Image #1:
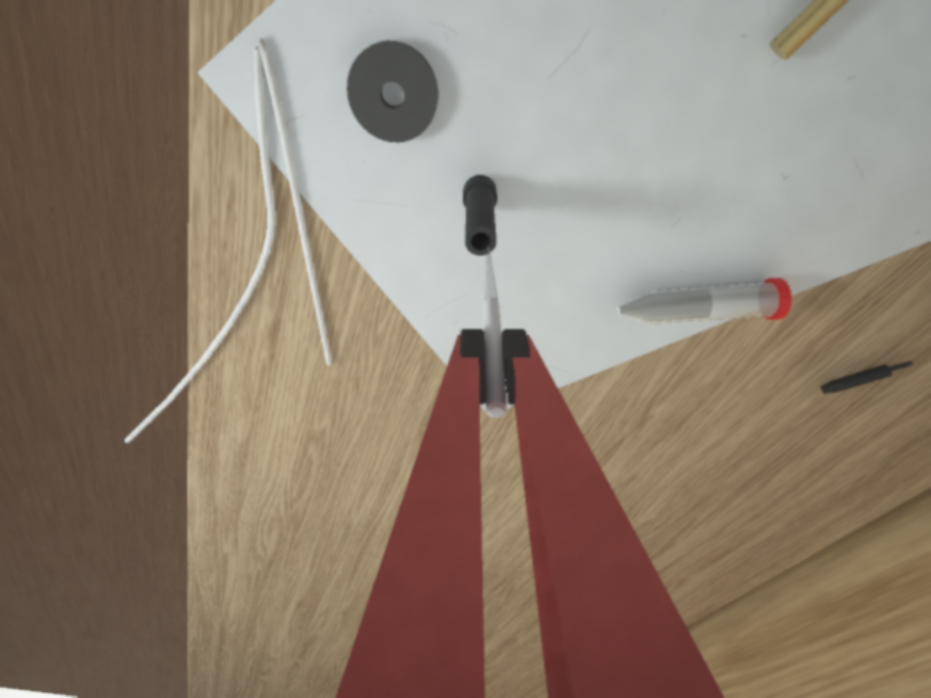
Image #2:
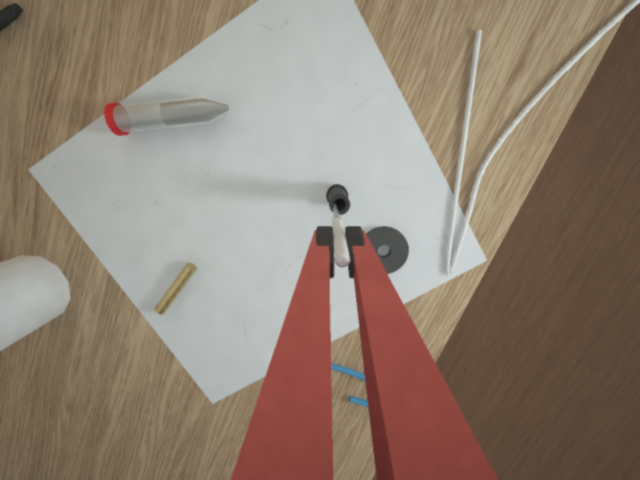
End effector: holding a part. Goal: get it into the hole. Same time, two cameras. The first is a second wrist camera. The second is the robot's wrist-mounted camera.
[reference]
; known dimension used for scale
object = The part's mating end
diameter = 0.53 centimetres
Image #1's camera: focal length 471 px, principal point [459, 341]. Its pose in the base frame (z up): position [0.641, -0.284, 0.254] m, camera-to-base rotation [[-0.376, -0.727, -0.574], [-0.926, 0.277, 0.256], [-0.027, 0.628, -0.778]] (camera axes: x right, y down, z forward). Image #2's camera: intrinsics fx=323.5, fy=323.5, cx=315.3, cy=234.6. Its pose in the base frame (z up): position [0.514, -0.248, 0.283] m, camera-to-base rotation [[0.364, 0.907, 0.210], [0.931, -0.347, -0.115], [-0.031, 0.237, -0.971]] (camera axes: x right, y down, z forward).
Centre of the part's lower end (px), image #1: [488, 246]
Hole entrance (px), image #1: [480, 241]
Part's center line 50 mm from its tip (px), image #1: [491, 305]
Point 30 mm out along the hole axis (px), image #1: [481, 276]
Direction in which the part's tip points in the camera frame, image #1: [0.03, -0.58, 0.81]
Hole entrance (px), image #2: [339, 204]
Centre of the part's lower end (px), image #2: [334, 204]
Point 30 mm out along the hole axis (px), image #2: [341, 212]
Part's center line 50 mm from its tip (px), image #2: [337, 223]
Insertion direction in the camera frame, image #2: [0.03, -0.24, 0.97]
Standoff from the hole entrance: 4.1 mm
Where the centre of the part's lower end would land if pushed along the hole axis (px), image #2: [334, 203]
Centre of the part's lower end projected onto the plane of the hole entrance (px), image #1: [488, 242]
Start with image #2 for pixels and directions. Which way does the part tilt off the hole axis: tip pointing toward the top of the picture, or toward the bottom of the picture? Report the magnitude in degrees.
Up, 3.2°
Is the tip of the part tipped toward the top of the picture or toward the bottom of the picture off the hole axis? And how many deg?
Up, 3.2°
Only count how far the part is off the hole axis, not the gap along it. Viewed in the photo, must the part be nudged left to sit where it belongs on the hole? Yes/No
No
